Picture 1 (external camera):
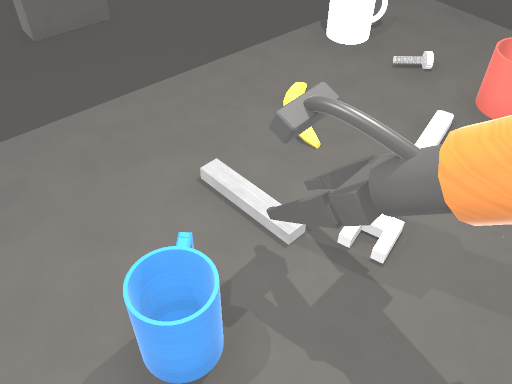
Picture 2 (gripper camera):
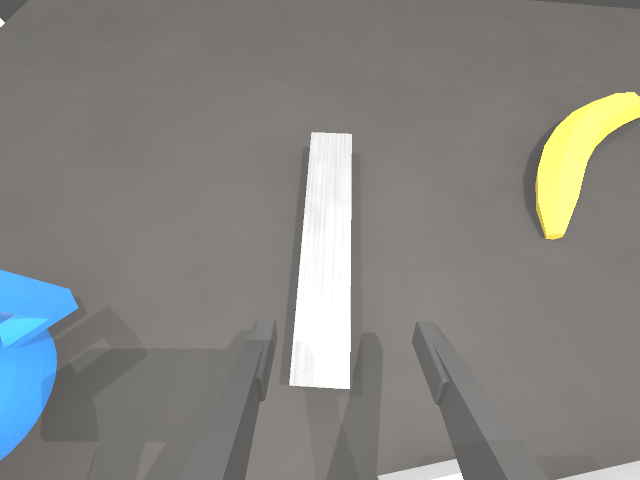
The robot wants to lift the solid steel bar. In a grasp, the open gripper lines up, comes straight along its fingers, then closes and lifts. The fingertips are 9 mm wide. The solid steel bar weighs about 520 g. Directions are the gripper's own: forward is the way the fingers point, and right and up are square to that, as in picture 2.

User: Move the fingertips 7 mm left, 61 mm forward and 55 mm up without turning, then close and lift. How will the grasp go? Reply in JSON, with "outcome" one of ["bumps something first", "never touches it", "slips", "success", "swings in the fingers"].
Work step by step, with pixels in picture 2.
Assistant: Open fingertips: (276, 159) and (382, 161)
Their height above the table: 43 mm
Way in: clear.
Between the pads: nothing. They close 29 mm to the side of it.
Answer: {"outcome": "never touches it"}
